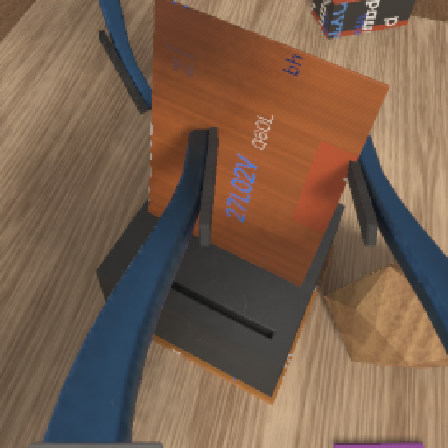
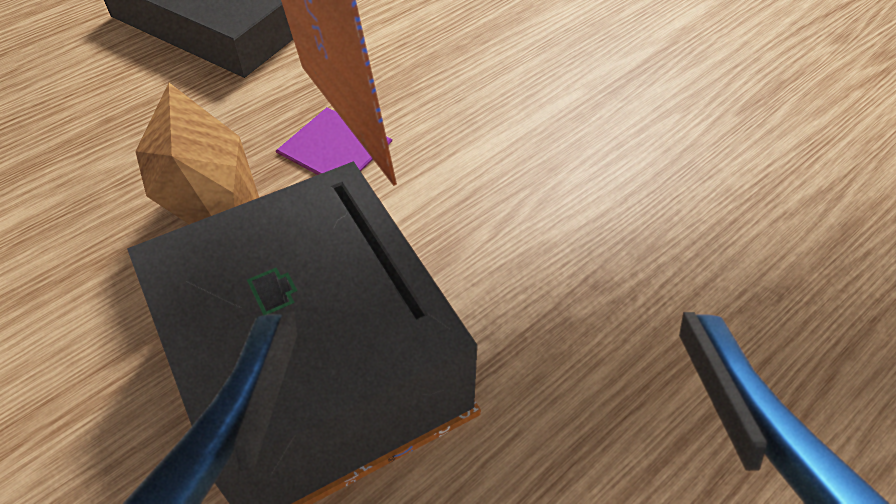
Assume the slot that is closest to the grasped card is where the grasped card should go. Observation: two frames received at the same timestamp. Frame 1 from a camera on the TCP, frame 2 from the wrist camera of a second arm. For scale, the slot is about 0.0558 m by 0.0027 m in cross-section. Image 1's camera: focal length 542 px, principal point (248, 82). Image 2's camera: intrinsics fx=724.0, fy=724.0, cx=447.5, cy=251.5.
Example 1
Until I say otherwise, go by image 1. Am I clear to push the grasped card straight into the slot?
No. Swing the grasped card's back end 5° to the left and 2° nearer to the camera, pivoting on its tip. Move the grasped card 5.7 mm to the left and 1.3 mm further from the camera. Then guide it straight in.
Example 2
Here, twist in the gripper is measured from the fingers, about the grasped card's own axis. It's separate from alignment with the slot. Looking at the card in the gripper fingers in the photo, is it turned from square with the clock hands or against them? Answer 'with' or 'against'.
with
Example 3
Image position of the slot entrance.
(204, 300)
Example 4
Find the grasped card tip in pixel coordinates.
(222, 247)
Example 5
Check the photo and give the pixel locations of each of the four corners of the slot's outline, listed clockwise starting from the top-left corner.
(143, 265), (273, 331), (271, 338), (140, 271)
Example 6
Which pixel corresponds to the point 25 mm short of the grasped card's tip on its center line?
(232, 202)
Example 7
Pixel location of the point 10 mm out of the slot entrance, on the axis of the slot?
(204, 289)
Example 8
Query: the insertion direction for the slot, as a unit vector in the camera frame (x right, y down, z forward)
[-0.06, 0.70, 0.72]
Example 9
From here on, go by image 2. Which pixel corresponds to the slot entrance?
(375, 246)
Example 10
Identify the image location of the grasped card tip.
(345, 121)
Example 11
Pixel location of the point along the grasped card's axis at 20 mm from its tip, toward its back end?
(327, 54)
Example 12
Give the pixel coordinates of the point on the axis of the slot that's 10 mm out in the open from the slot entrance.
(372, 224)
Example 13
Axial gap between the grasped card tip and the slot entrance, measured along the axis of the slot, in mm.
44.4 mm
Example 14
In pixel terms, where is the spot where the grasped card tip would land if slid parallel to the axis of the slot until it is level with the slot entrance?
(363, 234)
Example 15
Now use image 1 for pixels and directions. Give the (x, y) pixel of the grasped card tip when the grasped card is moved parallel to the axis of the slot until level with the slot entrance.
(220, 303)
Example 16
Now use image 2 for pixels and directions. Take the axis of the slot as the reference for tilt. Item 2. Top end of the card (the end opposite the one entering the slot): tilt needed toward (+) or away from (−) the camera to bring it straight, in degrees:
2°
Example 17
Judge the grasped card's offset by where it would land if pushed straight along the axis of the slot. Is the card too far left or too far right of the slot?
left
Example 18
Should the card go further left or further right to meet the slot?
right
